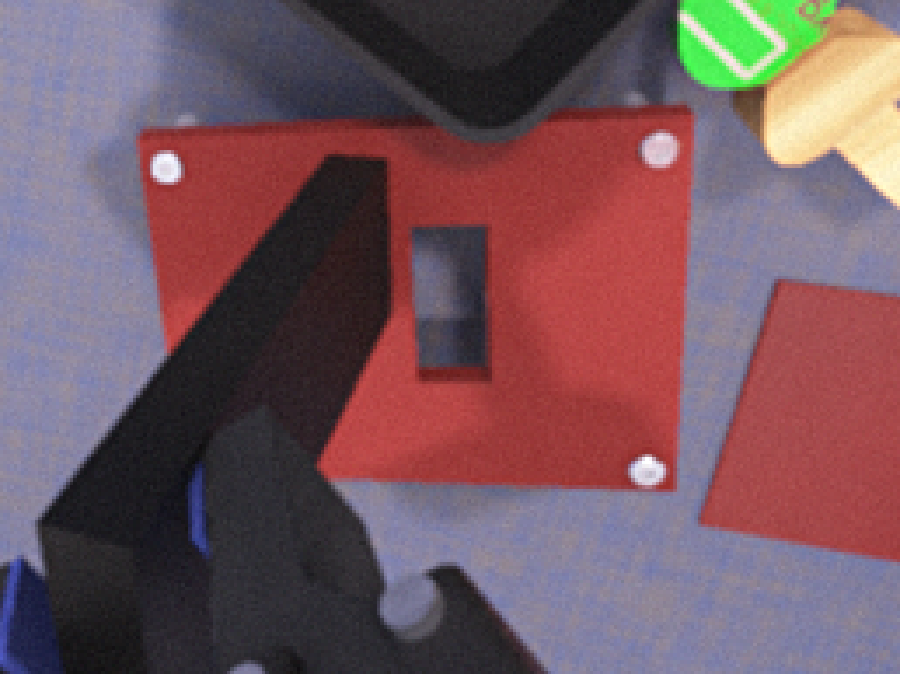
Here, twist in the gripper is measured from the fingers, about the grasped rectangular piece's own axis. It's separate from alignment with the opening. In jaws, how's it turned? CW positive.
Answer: +34°

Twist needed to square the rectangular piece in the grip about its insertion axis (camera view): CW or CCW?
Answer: CCW

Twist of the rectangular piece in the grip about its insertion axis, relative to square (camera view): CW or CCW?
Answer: CW

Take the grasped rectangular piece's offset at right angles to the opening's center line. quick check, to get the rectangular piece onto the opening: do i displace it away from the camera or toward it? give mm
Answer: away from the camera, 16 mm

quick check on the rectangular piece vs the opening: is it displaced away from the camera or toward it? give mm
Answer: toward the camera, 16 mm

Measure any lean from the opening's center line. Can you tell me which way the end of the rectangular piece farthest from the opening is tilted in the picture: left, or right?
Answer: Left

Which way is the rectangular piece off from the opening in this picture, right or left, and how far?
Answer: Left, 16 mm
